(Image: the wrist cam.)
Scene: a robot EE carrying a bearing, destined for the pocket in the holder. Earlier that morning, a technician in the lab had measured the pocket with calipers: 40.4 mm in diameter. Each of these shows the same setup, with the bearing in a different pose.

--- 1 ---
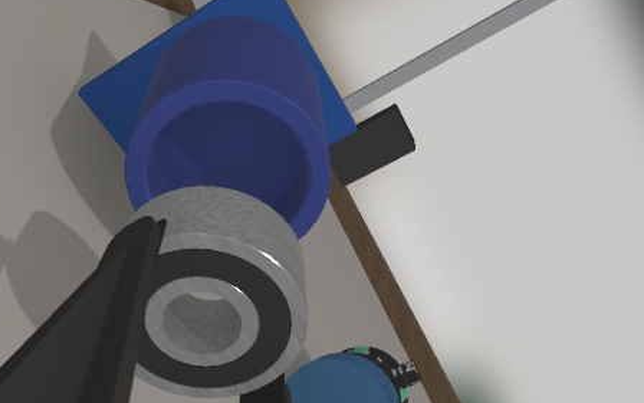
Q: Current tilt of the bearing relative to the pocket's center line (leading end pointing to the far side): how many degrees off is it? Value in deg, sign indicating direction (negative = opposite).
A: 2

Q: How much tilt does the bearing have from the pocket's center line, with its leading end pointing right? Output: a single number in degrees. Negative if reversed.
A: 1

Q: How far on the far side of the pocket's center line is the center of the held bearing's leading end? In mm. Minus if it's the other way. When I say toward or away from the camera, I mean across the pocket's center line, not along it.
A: 2.4
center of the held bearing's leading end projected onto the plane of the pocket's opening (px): (219, 188)
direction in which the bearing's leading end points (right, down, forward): [0.04, -0.59, 0.81]
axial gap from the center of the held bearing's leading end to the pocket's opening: 34.7 mm

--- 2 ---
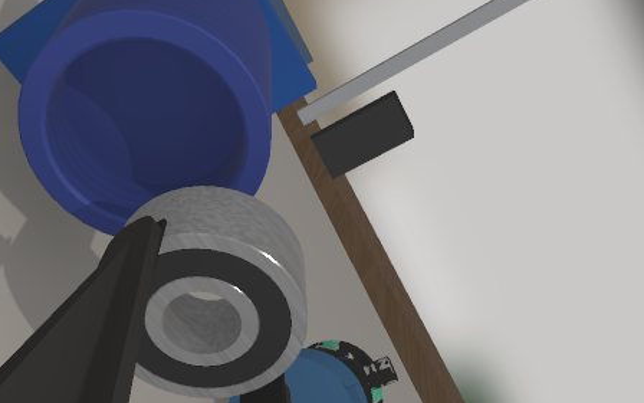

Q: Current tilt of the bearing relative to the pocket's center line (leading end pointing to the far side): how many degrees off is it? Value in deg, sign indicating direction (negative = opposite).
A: 2

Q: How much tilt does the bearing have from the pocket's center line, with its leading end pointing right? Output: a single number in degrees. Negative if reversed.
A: 1

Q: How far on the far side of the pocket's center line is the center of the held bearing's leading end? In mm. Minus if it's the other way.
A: 19.9
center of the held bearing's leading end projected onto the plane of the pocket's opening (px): (213, 238)
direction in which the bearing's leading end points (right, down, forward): [0.04, -0.59, 0.81]
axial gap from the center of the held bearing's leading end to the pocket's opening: 12.2 mm

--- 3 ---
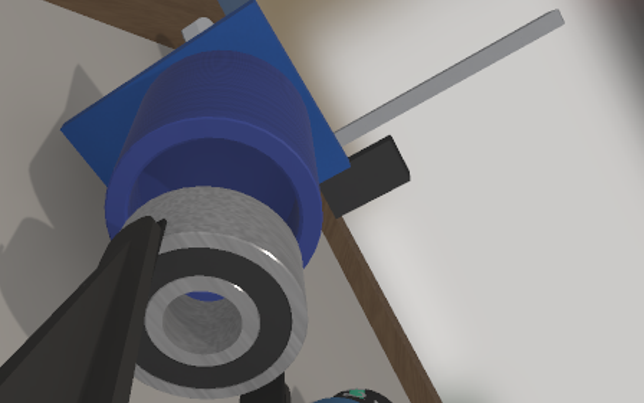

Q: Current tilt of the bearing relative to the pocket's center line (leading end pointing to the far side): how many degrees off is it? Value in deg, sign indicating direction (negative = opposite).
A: 0

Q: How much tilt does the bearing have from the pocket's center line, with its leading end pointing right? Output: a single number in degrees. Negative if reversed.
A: -1

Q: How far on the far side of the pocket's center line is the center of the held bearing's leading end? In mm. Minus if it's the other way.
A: 0.0
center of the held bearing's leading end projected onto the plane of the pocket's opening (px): (213, 222)
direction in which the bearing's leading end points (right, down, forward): [0.01, -0.57, 0.82]
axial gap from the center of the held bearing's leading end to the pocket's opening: 21.0 mm

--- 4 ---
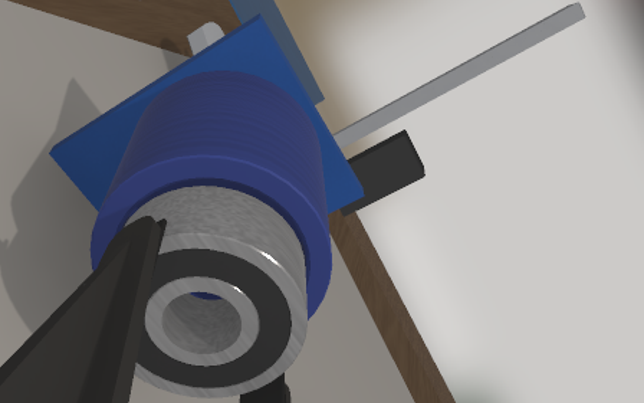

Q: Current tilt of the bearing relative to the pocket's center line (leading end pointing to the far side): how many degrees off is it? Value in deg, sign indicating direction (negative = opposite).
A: 0

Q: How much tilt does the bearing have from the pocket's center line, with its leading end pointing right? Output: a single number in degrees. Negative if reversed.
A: 0

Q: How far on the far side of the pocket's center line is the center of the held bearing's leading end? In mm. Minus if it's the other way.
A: -0.1
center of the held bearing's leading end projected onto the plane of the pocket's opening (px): (210, 266)
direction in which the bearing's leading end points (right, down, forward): [0.04, -0.59, 0.81]
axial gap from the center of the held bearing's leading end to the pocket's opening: 1.7 mm

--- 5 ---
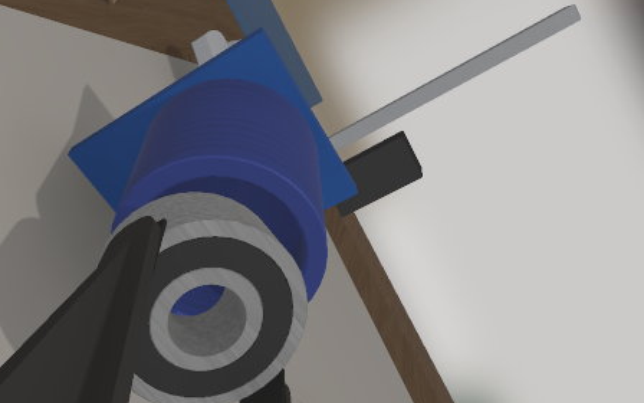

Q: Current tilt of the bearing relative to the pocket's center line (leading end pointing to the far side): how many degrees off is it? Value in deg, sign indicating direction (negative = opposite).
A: 14

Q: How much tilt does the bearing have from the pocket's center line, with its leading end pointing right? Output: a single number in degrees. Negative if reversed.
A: -15

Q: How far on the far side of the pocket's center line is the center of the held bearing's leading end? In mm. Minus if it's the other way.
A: -3.8
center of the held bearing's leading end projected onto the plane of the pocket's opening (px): (198, 239)
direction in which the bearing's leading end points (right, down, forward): [-0.25, -0.40, 0.88]
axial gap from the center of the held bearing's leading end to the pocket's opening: 17.5 mm

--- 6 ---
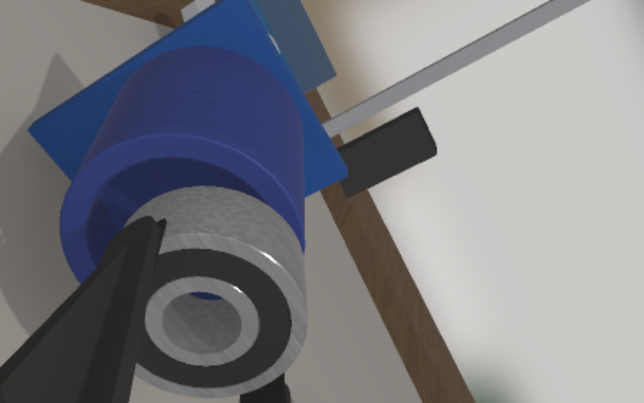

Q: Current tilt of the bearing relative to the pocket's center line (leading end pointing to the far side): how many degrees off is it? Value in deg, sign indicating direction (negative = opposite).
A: 2

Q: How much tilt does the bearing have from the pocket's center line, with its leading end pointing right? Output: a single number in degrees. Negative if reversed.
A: -1

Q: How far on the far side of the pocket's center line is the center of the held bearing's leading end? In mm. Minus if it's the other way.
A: 3.0
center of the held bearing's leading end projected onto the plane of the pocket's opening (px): (210, 266)
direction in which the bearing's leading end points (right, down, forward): [0.04, -0.59, 0.81]
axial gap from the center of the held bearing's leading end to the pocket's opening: 1.8 mm

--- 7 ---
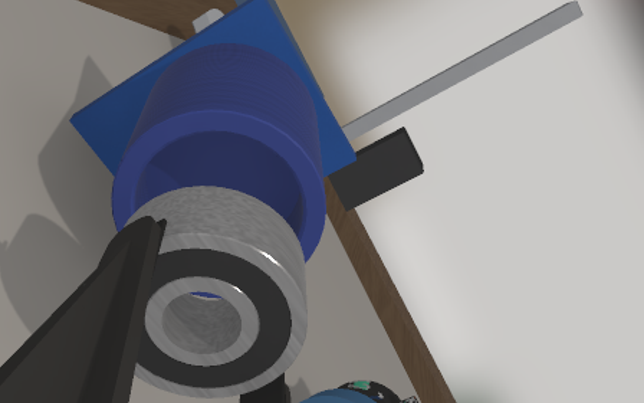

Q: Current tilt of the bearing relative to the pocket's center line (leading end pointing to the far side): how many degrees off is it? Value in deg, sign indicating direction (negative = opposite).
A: 0

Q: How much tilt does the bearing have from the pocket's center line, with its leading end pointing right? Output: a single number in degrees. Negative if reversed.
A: 0

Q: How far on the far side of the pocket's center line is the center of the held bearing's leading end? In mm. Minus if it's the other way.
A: 0.0
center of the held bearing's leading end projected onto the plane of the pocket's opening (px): (218, 213)
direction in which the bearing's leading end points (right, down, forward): [0.04, -0.59, 0.81]
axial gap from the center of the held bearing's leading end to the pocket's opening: 23.9 mm

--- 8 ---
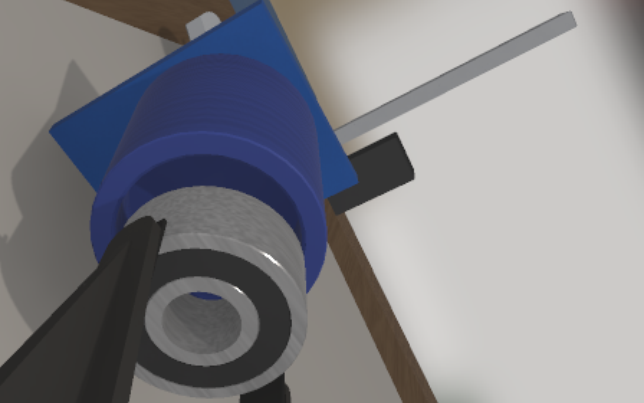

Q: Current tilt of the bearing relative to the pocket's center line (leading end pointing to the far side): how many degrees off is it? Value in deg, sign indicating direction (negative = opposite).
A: 0

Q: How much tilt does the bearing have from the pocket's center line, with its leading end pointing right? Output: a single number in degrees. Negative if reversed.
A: 0

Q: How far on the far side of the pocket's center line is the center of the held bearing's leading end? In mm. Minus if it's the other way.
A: 2.2
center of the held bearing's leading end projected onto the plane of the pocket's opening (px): (212, 253)
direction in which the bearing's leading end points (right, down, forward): [0.04, -0.59, 0.81]
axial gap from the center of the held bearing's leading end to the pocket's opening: 6.9 mm
